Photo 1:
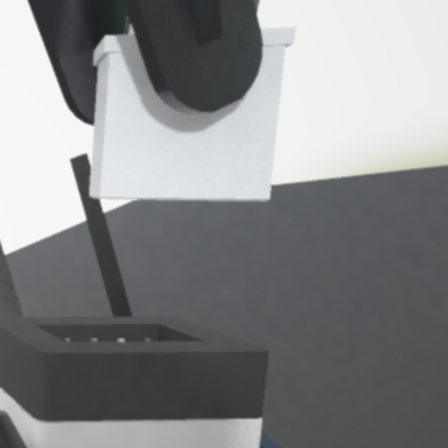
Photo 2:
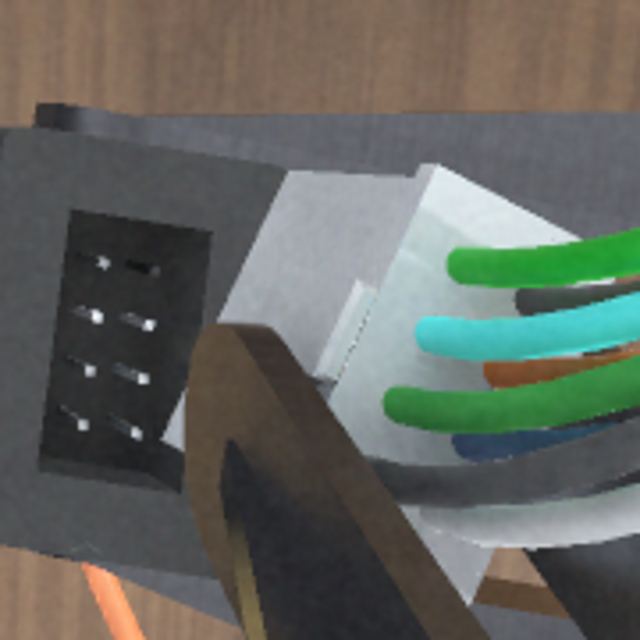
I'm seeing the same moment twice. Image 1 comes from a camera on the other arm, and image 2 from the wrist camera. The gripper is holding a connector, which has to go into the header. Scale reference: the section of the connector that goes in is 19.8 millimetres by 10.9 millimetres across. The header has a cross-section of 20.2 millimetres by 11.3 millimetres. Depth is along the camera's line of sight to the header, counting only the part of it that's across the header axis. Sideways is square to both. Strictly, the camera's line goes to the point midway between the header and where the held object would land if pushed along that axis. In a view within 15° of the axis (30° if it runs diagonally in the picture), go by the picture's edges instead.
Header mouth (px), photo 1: [115, 332]
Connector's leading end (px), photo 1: [171, 199]
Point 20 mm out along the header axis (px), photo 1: [124, 198]
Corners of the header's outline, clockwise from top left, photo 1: [34, 325], [159, 324], [204, 341], [65, 342]
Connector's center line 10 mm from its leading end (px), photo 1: [177, 125]
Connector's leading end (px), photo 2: [297, 341]
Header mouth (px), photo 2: [125, 350]
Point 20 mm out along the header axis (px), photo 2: [215, 388]
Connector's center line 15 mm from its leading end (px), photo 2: [400, 372]
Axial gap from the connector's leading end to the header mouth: 20 mm
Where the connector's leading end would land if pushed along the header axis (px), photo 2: [195, 310]
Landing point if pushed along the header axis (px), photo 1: [160, 340]

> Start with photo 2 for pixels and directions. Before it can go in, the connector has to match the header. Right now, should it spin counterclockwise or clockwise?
counterclockwise

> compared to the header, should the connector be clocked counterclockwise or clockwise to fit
counterclockwise

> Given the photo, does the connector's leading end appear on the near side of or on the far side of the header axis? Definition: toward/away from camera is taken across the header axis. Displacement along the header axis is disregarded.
Far side

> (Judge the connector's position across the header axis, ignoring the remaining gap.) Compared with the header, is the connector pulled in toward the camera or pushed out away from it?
Pushed out

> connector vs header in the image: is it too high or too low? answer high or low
high

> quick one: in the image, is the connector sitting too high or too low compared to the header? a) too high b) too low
a

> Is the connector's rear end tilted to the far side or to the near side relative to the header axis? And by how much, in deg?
0°

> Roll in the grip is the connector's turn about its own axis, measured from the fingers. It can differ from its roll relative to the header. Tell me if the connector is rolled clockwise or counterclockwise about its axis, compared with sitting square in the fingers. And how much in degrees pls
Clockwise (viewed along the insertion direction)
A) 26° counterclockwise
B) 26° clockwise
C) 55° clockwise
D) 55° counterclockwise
B

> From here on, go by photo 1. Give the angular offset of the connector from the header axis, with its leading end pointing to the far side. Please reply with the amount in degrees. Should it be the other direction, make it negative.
0
